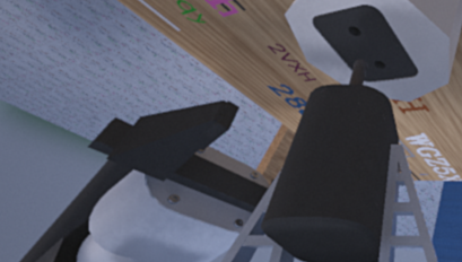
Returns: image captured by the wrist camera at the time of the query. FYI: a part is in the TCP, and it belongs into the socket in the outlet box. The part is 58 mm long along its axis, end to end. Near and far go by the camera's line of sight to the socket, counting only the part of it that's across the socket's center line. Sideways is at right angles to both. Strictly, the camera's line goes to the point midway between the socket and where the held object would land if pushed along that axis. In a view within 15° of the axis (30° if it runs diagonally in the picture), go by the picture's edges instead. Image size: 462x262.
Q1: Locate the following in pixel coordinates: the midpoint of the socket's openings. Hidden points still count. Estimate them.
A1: (367, 48)

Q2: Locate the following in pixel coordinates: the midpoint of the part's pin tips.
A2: (366, 82)

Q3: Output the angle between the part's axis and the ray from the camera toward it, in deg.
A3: 48.2

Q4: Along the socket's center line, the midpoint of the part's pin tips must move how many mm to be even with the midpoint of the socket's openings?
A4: 18 mm

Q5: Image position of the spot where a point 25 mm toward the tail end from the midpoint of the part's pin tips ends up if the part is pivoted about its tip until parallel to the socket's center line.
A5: (341, 141)

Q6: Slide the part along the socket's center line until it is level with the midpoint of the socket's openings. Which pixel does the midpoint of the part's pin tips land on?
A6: (381, 46)

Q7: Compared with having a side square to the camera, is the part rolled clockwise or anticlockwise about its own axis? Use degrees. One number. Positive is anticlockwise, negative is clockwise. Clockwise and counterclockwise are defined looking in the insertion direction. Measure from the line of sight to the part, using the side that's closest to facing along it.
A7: +19.6

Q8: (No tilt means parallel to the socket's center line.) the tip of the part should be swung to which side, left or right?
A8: right

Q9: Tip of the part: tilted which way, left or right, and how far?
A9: 7.0° to the left

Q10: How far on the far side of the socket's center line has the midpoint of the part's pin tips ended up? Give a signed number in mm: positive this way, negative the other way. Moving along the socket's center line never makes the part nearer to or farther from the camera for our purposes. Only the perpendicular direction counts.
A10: -5

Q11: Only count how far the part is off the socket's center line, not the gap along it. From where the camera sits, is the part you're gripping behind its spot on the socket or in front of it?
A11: In front

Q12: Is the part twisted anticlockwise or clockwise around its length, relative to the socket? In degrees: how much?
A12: 20.6° clockwise

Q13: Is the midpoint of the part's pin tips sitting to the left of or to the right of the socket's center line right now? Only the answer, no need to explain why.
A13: right

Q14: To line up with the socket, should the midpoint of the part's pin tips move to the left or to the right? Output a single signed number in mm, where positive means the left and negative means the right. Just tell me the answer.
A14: +5

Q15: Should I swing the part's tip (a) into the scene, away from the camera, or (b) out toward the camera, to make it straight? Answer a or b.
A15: b

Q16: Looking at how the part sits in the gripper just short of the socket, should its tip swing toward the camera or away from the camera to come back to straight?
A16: Its tip should swing 8.1° toward the camera.
